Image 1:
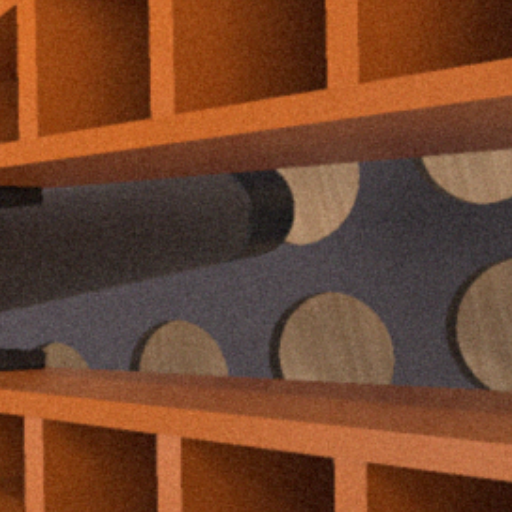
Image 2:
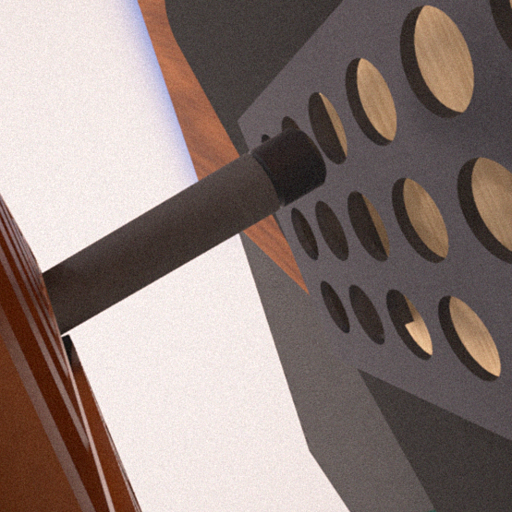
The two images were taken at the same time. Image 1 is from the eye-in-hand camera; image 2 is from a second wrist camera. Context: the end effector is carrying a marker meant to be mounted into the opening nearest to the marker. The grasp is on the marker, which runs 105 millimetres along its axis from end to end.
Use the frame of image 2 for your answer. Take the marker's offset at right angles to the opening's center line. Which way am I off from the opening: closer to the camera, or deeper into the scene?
Closer to the camera.
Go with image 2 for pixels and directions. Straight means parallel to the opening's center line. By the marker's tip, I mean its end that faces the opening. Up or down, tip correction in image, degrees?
Down 8°
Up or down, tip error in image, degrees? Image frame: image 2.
Up 8°
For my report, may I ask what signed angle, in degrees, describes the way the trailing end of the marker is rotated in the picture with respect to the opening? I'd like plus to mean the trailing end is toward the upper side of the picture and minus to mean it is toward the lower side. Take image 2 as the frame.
-8°
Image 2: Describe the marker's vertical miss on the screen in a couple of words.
Too far down
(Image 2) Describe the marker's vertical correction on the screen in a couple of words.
Move it up
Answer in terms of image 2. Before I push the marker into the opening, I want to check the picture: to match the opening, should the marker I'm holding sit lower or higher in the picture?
higher
